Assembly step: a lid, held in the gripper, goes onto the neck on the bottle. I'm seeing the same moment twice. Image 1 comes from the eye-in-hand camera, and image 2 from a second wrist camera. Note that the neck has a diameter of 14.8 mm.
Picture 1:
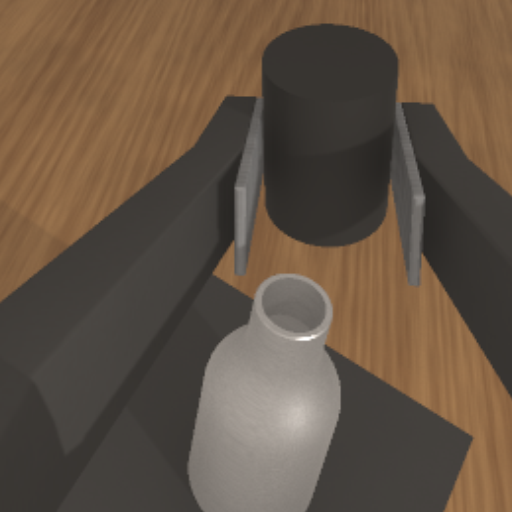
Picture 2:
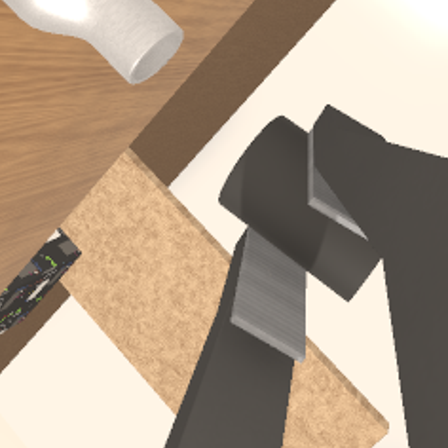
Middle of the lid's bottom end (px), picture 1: (325, 201)
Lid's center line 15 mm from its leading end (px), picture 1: (327, 131)
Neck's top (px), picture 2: (157, 57)
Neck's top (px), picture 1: (294, 304)
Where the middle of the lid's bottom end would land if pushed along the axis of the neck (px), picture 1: (297, 308)
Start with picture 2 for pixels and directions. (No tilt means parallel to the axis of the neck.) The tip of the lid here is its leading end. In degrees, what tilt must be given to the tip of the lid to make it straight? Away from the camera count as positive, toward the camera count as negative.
-4°
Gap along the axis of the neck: 27.3 mm
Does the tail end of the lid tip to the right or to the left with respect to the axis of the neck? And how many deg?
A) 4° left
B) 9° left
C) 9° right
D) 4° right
C
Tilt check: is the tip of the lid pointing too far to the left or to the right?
left
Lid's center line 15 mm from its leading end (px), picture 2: (316, 207)
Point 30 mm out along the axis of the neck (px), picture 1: (324, 186)
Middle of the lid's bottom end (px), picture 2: (251, 159)
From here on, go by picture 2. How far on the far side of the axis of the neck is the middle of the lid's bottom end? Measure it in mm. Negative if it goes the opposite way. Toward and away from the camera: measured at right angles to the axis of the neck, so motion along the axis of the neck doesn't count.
-0.5
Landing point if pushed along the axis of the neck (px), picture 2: (153, 60)
